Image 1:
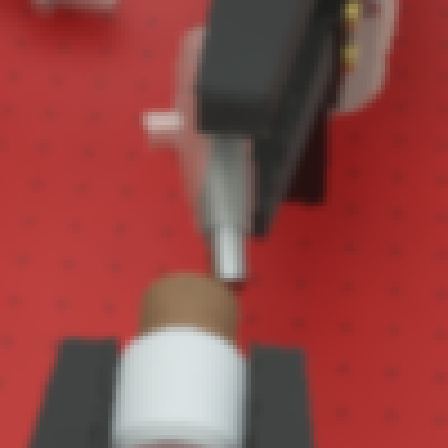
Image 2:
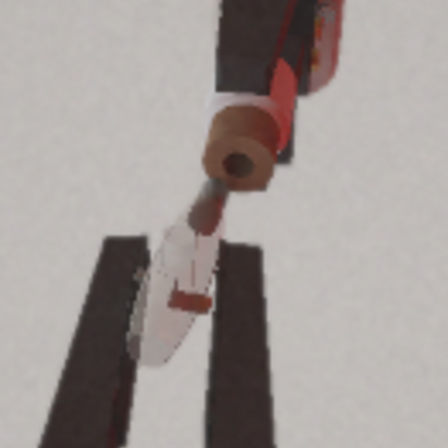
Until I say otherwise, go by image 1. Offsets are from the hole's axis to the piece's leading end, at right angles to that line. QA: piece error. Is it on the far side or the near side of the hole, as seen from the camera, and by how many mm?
Near side, 4 mm

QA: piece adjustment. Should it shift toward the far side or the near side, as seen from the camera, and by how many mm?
Far side, 4 mm

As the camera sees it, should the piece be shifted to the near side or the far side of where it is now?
the far side

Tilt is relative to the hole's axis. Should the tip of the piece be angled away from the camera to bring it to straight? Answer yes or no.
no

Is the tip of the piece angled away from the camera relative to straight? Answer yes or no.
yes

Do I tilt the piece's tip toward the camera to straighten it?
Yes.

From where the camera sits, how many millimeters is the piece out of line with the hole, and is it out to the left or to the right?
5 mm, to the right

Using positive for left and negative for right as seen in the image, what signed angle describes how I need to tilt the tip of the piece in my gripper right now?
8.5°

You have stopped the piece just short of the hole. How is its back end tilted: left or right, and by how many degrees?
Left, 8.5°

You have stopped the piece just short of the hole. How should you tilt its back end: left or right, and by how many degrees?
Right, 8.5°
